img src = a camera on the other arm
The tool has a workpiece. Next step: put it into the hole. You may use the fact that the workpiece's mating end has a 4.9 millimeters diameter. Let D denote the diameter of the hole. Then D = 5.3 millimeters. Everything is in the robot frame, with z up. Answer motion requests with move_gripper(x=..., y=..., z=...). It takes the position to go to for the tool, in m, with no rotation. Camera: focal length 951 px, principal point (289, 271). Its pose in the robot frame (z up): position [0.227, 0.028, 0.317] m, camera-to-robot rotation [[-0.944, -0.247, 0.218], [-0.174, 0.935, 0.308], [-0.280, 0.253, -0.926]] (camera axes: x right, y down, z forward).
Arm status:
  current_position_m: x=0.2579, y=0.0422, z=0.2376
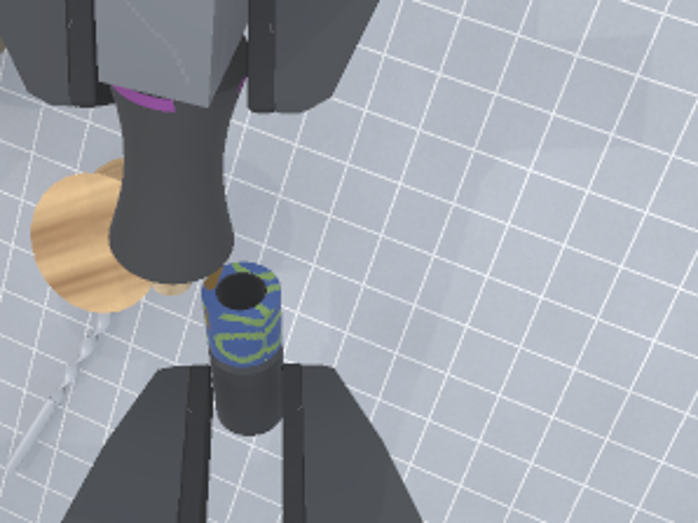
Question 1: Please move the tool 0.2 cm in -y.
move_gripper(x=0.2579, y=0.0402, z=0.2376)
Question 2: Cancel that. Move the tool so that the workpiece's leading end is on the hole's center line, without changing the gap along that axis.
move_gripper(x=0.2501, y=0.0413, z=0.2365)
